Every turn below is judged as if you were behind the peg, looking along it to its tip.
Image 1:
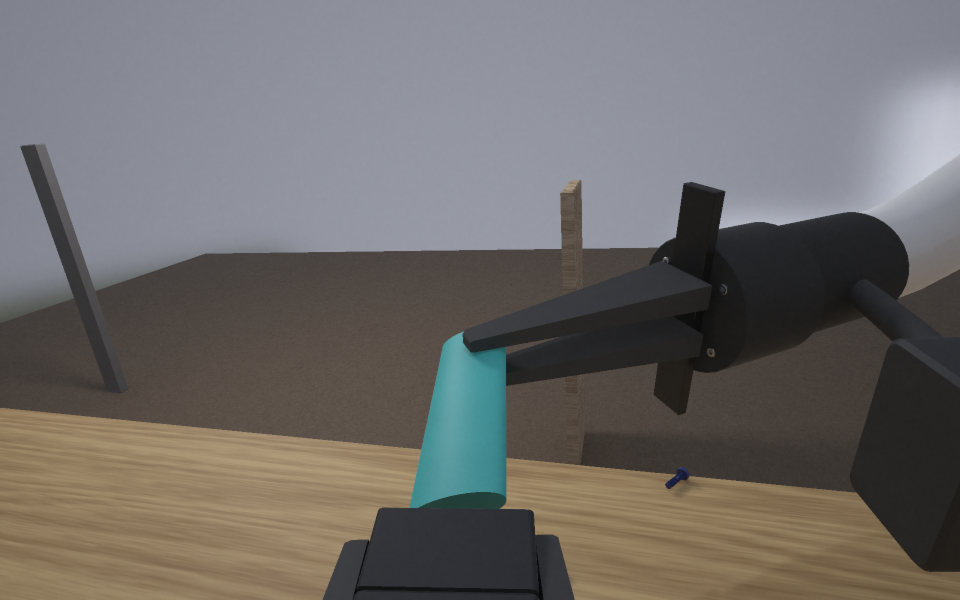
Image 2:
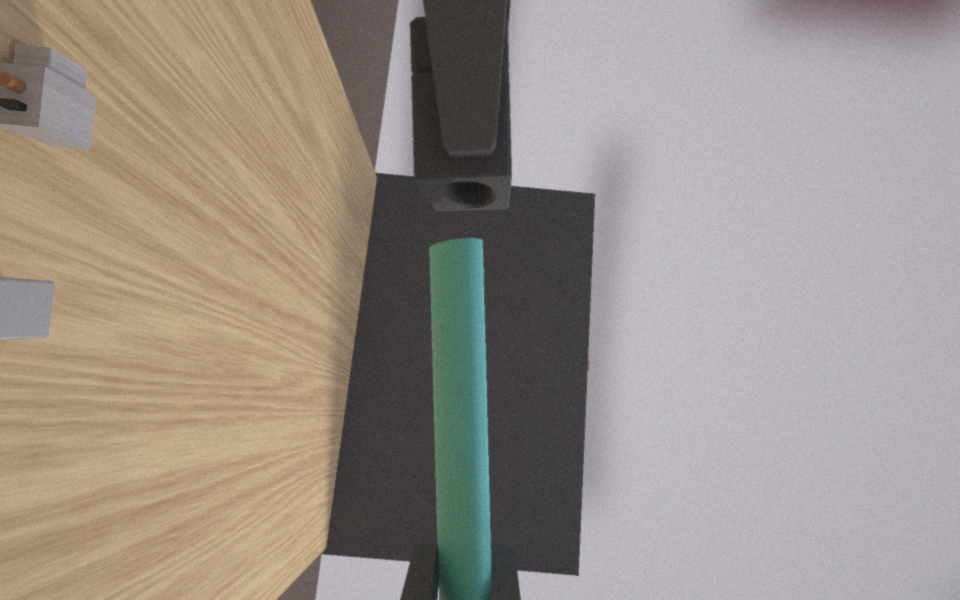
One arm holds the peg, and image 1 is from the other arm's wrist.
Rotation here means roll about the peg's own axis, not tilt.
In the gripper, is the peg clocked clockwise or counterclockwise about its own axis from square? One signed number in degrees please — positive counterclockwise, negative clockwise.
-18.6
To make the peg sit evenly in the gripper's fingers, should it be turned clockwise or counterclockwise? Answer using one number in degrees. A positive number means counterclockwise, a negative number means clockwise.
+18.6
